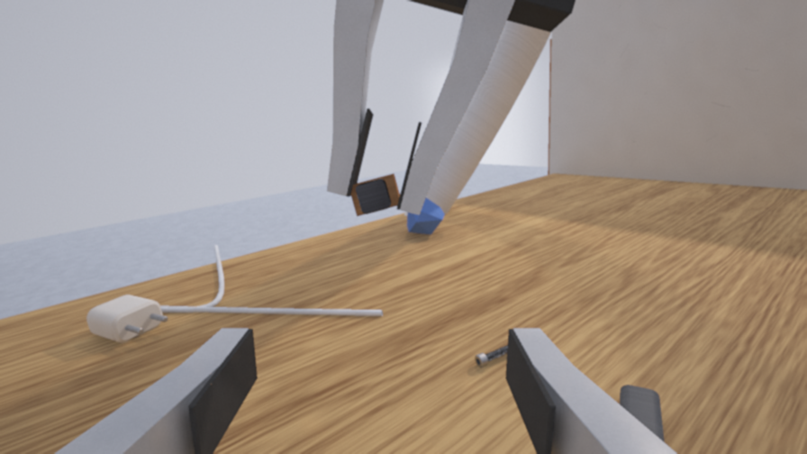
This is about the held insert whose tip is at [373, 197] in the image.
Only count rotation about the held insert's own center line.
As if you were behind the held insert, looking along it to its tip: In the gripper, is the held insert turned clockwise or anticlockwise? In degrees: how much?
Clockwise, 29°
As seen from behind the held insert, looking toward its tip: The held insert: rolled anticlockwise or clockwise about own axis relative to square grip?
Clockwise
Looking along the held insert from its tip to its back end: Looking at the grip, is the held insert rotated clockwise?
No
